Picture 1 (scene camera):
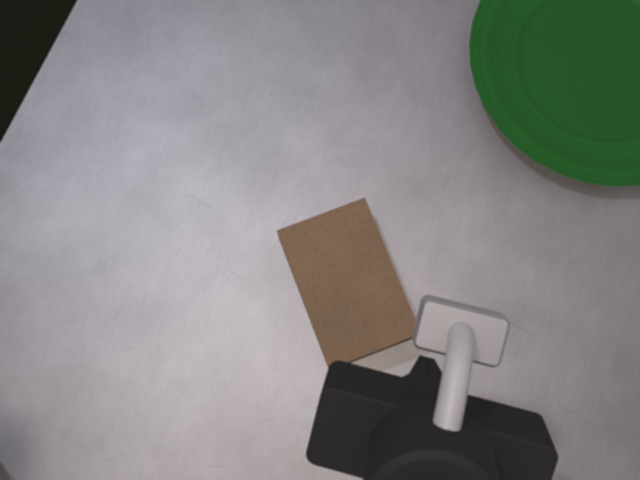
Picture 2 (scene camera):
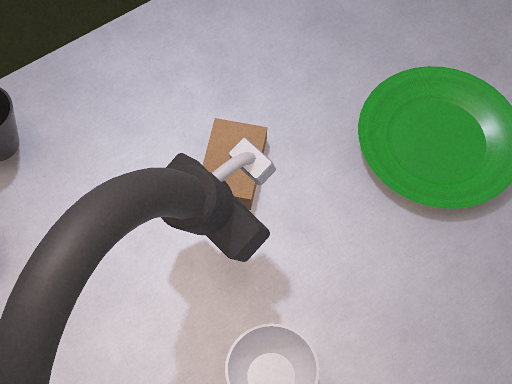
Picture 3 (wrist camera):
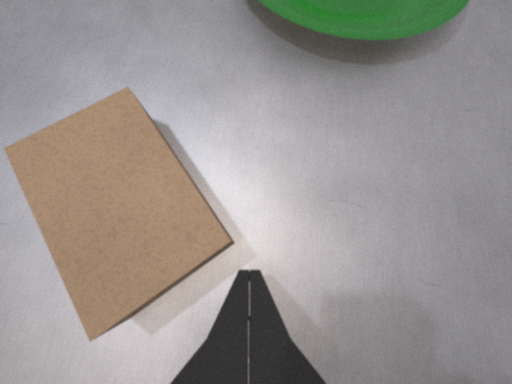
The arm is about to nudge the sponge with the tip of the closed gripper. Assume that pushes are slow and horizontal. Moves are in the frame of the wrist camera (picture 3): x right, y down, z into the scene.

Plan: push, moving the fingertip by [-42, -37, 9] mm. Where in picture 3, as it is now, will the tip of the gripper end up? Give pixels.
[176, 208]

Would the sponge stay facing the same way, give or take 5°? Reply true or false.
false

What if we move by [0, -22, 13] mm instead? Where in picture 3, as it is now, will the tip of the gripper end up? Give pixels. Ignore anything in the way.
[250, 233]
